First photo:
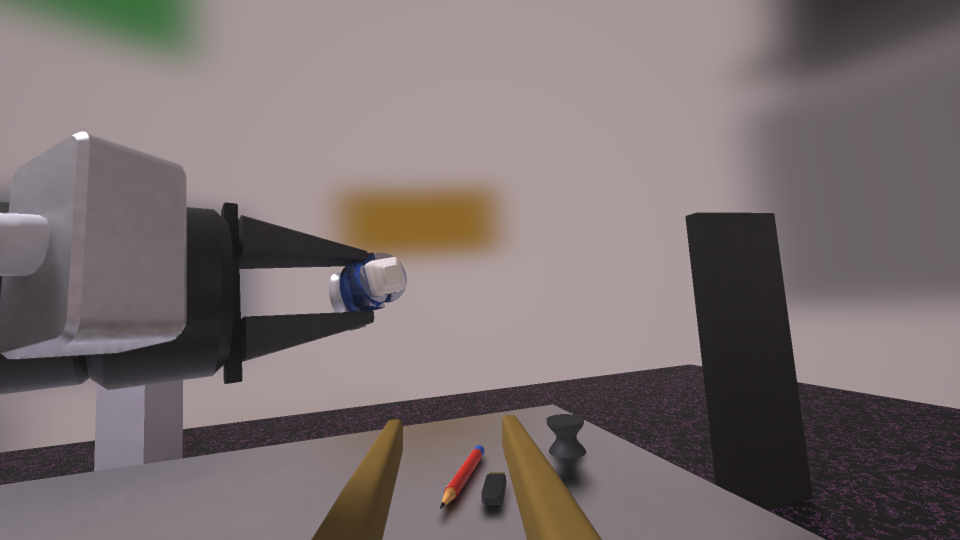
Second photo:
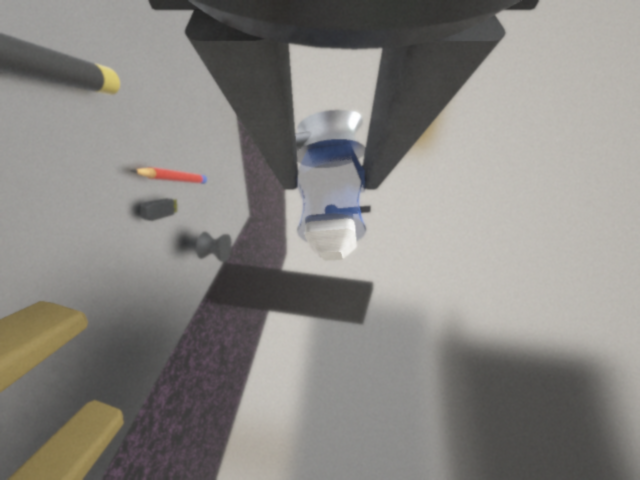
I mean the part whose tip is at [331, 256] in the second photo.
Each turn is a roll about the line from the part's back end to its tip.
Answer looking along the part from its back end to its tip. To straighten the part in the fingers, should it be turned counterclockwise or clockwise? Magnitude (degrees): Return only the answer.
10 degrees counterclockwise
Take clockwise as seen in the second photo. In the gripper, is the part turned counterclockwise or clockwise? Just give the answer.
Counterclockwise
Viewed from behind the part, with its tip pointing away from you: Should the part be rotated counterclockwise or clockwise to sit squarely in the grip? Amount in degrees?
10 degrees counterclockwise
